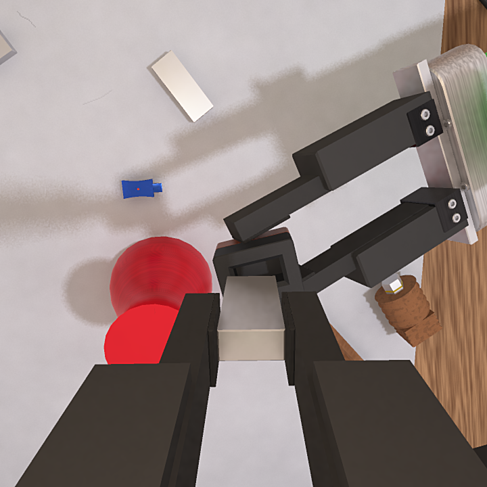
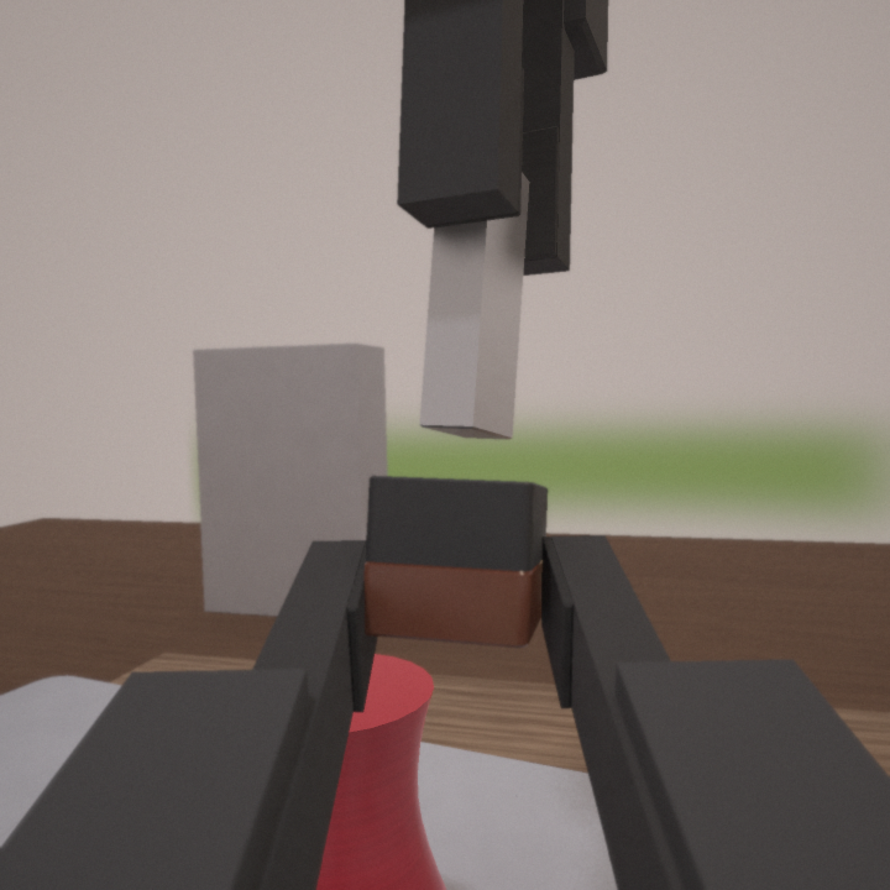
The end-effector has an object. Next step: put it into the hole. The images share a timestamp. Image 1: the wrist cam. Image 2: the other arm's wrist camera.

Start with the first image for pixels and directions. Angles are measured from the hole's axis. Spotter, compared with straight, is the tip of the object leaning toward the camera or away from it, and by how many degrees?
Away from the camera, 1.5°

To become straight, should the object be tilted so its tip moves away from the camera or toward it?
It should be tilted so its tip moves toward the camera.

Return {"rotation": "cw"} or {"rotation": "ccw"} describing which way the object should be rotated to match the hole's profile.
{"rotation": "ccw"}

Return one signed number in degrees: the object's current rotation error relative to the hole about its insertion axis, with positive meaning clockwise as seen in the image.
13.2

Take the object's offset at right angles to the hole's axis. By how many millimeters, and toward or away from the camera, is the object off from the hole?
2 mm away from the camera.

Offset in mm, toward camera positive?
-2 mm

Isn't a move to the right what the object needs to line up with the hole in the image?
Yes

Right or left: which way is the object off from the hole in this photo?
It's off to the left.

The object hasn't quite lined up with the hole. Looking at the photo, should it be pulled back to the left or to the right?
It should be pulled back to the right.
